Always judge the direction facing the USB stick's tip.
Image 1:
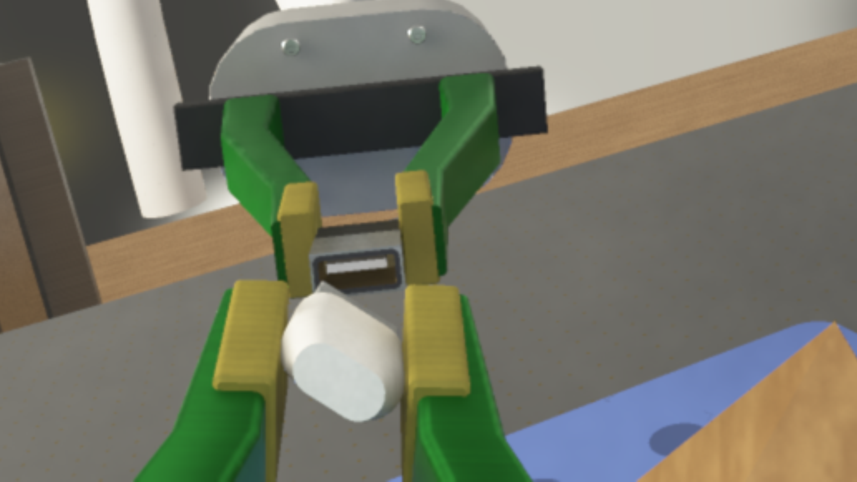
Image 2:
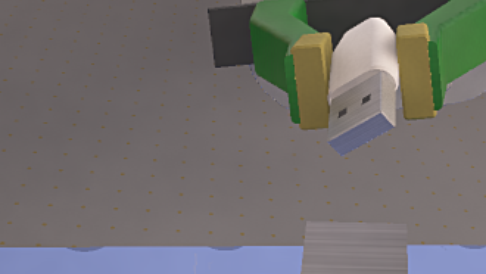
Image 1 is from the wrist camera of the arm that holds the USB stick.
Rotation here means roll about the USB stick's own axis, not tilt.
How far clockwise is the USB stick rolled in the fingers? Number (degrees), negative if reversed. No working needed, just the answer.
-29.8
